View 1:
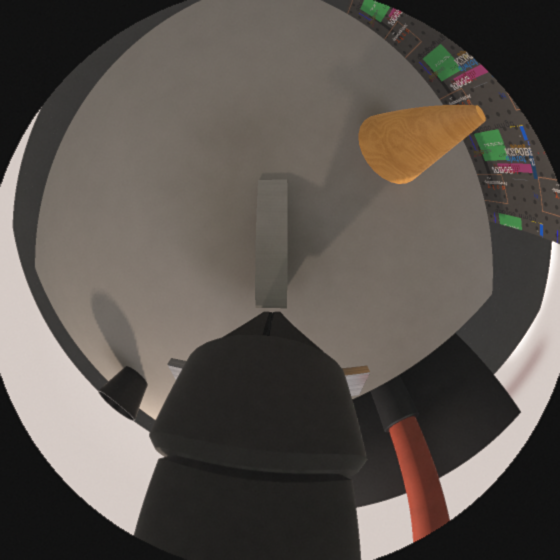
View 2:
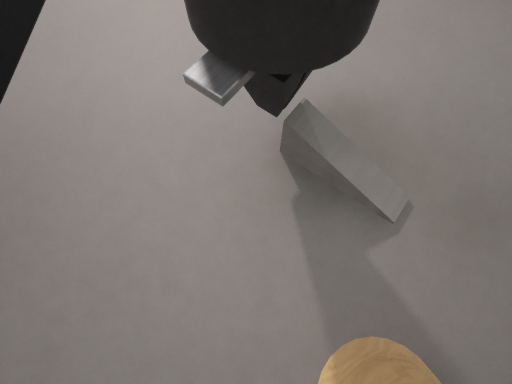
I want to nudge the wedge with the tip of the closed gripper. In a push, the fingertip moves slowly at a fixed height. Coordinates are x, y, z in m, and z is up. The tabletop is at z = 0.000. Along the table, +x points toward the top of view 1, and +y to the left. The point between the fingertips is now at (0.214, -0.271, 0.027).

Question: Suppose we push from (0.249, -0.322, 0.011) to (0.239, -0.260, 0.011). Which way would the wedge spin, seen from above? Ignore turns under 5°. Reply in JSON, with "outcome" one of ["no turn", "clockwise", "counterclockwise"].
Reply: {"outcome": "clockwise"}
